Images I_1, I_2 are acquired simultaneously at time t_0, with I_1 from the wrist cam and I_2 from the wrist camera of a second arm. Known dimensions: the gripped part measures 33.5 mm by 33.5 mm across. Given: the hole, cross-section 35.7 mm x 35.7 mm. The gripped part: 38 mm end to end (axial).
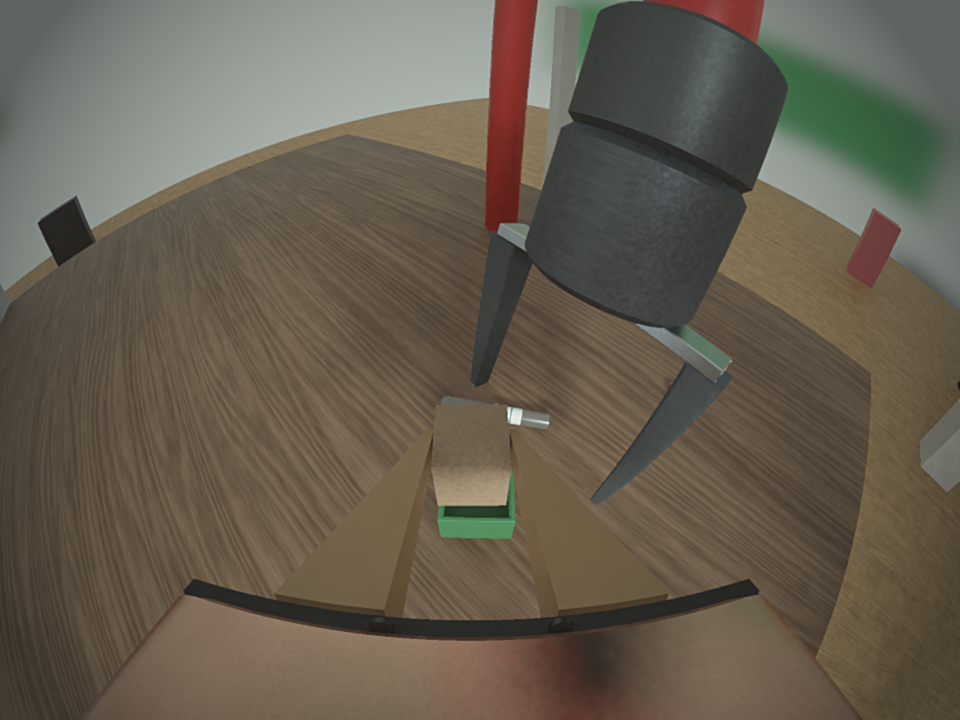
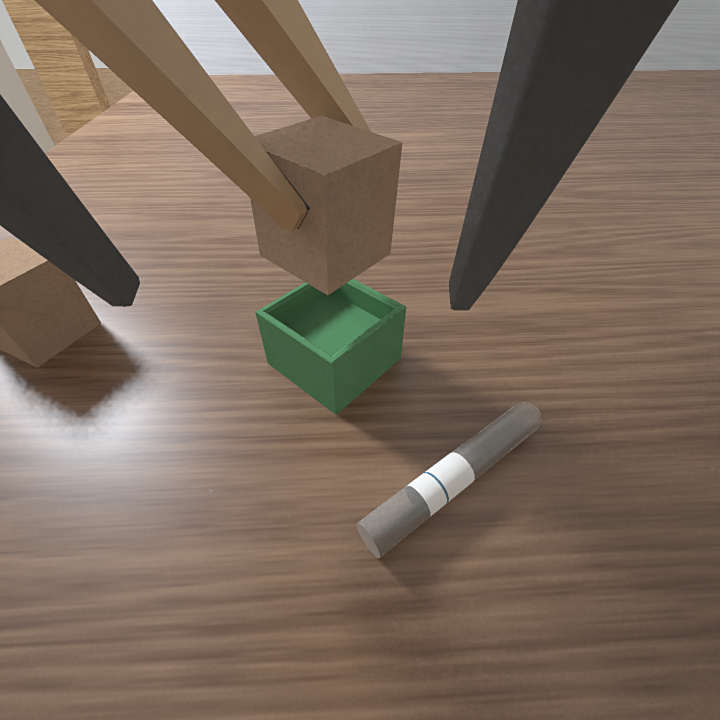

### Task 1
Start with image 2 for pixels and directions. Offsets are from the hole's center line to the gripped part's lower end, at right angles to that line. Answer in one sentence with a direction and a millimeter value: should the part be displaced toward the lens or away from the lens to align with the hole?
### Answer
It should be displaced 5 mm toward the lens.
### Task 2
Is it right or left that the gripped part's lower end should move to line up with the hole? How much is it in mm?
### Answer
Right, 1 mm
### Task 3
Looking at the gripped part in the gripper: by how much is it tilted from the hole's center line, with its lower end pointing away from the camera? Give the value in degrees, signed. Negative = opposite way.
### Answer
+2
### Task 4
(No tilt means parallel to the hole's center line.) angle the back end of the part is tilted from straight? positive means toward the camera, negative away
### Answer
+2°
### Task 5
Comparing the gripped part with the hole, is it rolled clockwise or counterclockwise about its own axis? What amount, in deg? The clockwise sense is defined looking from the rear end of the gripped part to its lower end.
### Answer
Counterclockwise, 1 degree
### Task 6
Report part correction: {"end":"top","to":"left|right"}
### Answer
{"end":"top","to":"left"}
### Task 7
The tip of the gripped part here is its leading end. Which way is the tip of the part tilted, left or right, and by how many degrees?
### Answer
Left, 2 degrees
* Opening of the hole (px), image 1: [477, 487]
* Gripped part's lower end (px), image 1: [471, 476]
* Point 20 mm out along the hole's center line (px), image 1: [477, 470]
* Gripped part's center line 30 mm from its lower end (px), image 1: [471, 444]
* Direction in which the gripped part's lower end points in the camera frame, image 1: [0.01, 0.73, 0.68]
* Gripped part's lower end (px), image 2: [326, 254]
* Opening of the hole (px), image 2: [331, 308]
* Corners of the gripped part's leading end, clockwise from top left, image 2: [259, 255], [324, 222], [390, 254], [327, 295]
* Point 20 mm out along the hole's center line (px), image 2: [328, 264]
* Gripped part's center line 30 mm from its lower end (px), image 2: [323, 169]
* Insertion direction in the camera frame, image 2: [0.00, 0.69, 0.72]
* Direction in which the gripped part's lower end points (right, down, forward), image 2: [-0.04, 0.68, 0.74]
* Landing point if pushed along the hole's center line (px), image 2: [329, 300]
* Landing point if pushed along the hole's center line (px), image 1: [471, 493]
